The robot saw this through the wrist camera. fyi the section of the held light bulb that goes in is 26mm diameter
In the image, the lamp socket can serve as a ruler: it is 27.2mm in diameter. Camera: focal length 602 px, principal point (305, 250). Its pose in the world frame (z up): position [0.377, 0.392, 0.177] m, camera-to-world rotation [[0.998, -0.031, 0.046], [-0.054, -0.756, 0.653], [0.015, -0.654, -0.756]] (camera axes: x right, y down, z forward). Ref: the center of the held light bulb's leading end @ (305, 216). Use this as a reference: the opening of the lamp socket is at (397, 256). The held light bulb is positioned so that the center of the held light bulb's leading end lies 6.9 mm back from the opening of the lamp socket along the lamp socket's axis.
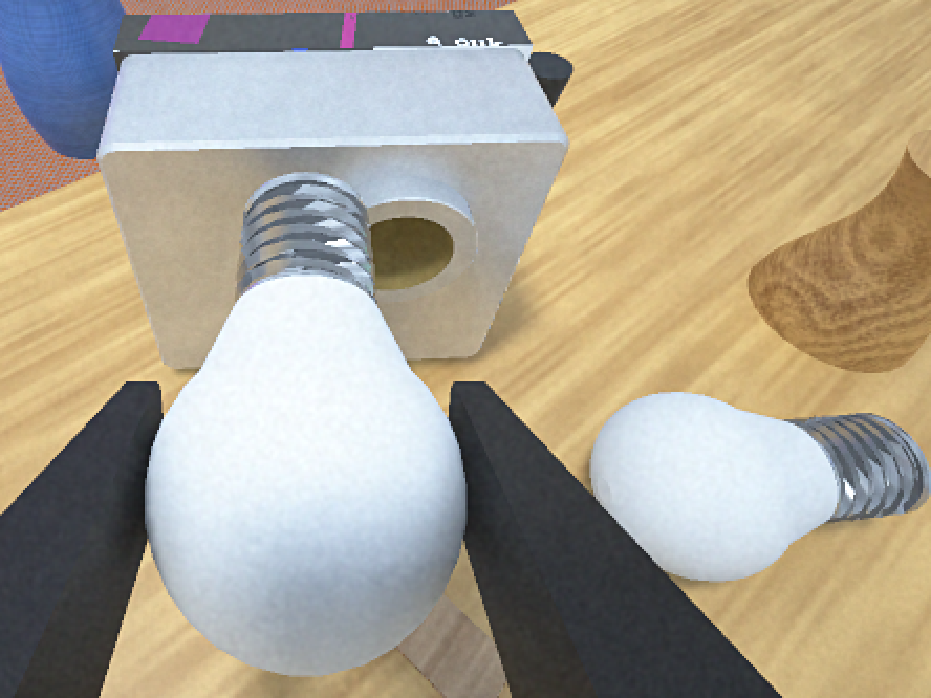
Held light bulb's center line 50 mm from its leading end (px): (305, 454)
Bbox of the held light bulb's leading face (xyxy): [248, 173, 363, 253]
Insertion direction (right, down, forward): [-0.05, -0.76, 0.65]
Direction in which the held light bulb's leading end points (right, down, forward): [0.00, -0.75, 0.66]
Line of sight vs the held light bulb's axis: 45.3°
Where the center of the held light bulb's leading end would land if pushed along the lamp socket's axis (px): (303, 192)
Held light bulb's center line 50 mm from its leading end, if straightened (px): (323, 455)
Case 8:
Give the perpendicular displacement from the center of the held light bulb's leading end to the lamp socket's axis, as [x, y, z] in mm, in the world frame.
[22.9, 0.0, -21.8]
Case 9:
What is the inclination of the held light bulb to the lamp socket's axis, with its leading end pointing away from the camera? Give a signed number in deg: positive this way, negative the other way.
1.0
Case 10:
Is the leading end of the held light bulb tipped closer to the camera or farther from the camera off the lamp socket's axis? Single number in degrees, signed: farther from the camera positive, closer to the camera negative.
1.0
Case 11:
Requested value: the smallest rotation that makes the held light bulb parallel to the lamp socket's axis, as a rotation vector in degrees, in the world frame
[1, 0, 3]
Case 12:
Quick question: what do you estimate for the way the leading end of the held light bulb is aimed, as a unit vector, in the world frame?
[0.05, 1.00, -0.01]
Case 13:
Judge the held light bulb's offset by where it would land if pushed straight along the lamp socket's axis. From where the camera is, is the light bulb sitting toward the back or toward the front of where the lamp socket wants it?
front
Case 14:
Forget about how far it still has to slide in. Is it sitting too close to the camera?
Yes
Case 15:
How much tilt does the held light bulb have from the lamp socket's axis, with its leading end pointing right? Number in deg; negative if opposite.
2.9
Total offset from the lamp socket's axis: 0.0316 m
